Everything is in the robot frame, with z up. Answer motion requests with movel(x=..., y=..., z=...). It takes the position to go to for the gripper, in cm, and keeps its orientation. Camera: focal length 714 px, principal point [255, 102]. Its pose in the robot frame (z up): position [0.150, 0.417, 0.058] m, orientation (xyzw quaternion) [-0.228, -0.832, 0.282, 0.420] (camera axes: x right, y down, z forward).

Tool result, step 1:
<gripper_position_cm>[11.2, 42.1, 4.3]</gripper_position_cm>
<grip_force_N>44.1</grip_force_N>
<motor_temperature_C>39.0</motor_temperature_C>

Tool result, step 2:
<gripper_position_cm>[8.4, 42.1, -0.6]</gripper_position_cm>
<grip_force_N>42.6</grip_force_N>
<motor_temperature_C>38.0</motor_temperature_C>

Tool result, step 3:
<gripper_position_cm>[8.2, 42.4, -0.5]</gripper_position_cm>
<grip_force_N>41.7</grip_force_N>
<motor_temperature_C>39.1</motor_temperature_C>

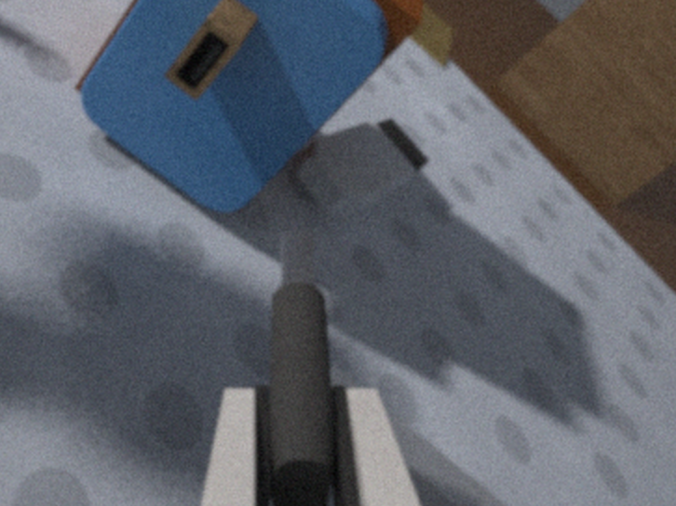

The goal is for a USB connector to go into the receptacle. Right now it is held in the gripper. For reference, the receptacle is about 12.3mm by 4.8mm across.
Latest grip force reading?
41.7 N

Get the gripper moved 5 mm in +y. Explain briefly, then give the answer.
Now at [8.2, 42.4, -0.5]
Move by [0.0, 0.5, 0.0]
x: 8.2 + 0.0 = 8.2
y: 42.4 + 0.5 = 42.9
z: -0.5 + 0.0 = -0.5
So: movel(x=8.2, y=42.9, z=-0.5)
